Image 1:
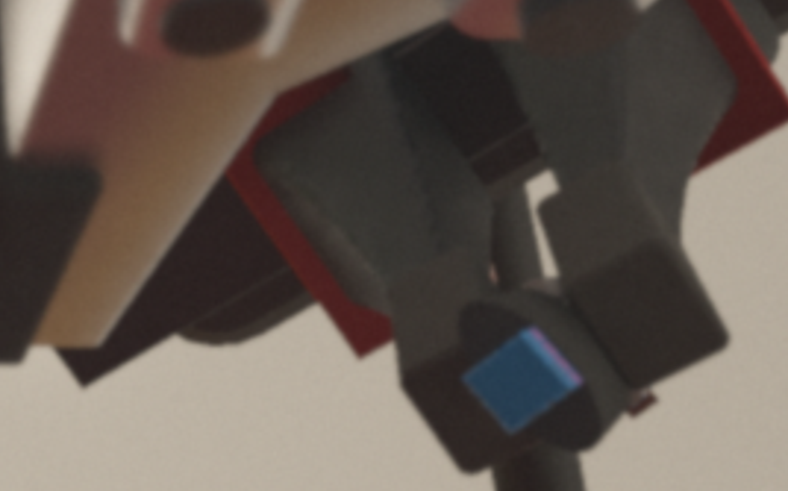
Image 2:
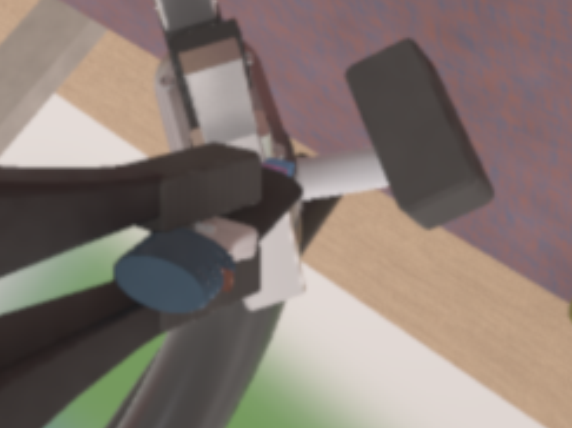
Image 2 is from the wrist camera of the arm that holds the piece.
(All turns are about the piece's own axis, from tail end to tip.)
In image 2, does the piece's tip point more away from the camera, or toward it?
Away

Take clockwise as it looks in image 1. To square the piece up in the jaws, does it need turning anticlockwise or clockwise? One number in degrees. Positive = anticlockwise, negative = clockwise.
-9

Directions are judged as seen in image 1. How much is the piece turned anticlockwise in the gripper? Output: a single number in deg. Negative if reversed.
9

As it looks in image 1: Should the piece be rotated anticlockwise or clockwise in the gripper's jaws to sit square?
Clockwise
